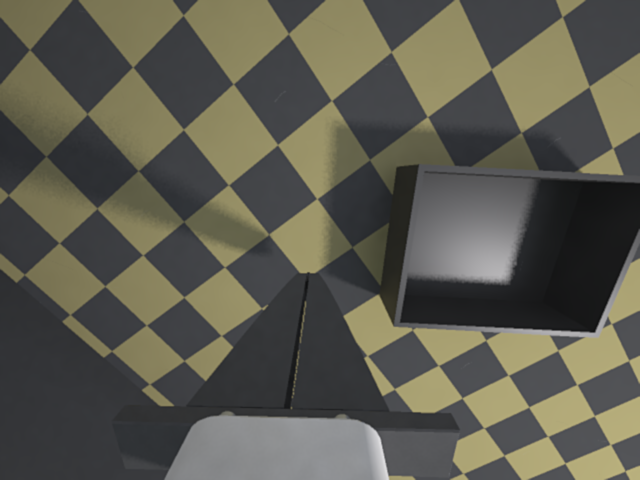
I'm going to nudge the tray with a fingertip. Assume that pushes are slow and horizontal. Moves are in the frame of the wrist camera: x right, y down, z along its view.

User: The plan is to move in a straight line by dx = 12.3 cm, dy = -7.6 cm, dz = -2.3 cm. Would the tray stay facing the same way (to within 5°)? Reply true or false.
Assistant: false

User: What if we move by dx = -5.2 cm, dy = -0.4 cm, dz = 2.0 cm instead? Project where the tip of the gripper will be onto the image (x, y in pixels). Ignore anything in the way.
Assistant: [249, 273]

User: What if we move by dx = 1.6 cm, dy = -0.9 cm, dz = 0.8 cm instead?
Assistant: [328, 270]
